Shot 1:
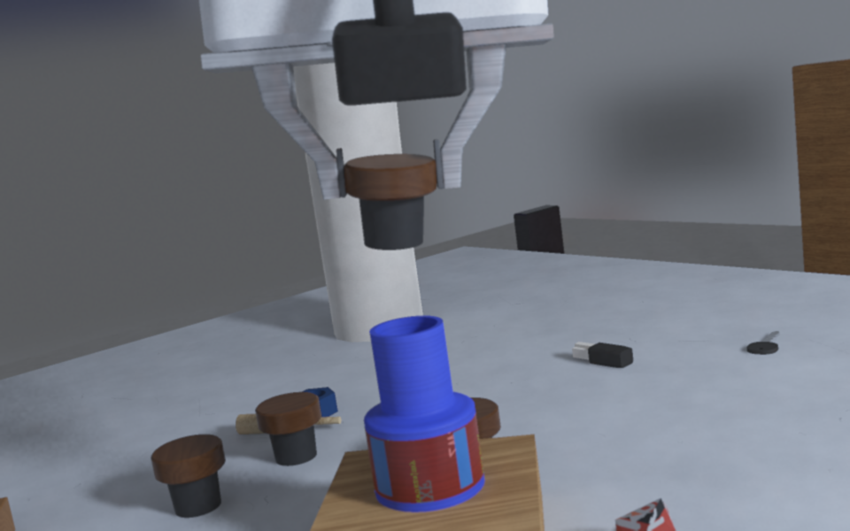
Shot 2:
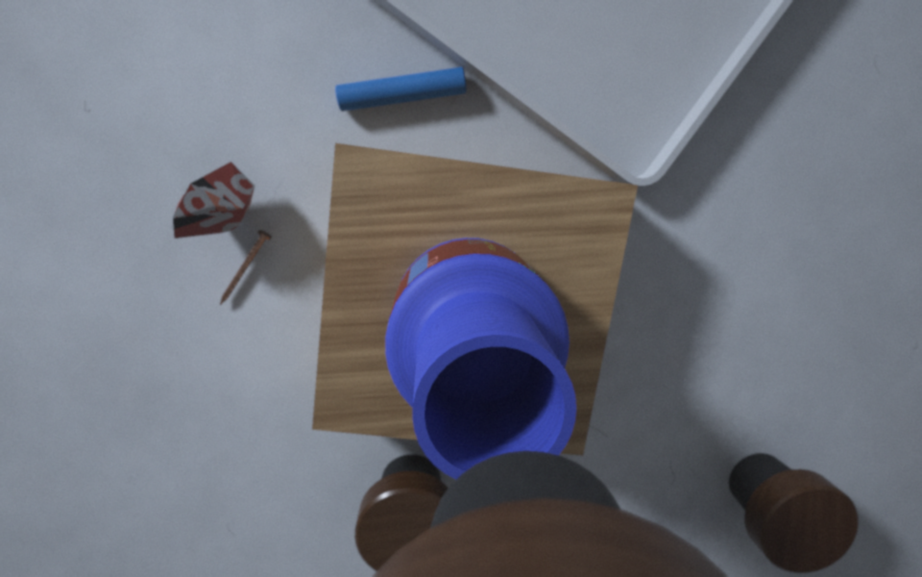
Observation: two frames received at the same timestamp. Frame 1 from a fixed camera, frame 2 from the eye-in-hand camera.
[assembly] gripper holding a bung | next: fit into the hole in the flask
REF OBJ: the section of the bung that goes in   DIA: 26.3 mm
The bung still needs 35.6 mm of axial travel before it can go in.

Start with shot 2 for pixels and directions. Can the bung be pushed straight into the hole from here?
No. Tilt the bung's back end 4 deg right and 6 deg away from the camera, pivoting on its leading end. Then push it straight in.
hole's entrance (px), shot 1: (406,325)
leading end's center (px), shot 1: (393,242)
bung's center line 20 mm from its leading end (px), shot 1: (391,194)
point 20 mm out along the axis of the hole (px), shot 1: (399,279)
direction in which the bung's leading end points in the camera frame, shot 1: [0.04, 0.96, 0.28]
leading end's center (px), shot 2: (527,543)
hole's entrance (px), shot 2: (494,413)
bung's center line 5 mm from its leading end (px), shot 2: (531,570)
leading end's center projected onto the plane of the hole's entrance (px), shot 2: (494,413)
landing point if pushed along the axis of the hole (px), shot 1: (406,325)
